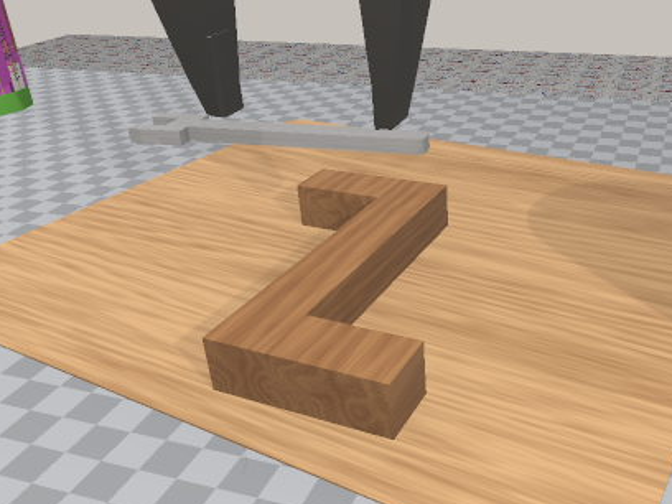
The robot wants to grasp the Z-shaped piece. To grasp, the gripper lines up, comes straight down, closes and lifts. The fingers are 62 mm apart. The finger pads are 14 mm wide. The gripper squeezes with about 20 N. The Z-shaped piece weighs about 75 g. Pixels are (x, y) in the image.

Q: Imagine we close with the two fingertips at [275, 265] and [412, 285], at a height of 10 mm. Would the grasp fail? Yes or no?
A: No
